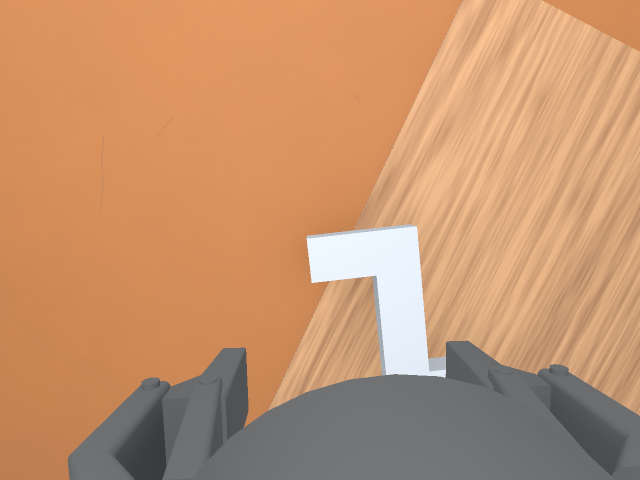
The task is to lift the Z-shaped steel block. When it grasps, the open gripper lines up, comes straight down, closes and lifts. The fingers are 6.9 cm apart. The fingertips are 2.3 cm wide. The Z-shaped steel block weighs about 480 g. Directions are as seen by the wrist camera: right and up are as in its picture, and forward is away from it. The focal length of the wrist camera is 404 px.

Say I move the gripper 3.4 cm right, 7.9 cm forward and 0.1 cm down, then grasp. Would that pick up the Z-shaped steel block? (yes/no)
yes

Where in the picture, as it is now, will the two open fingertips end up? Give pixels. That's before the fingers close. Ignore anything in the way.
(337, 330) and (463, 326)

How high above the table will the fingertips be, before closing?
0.7 cm
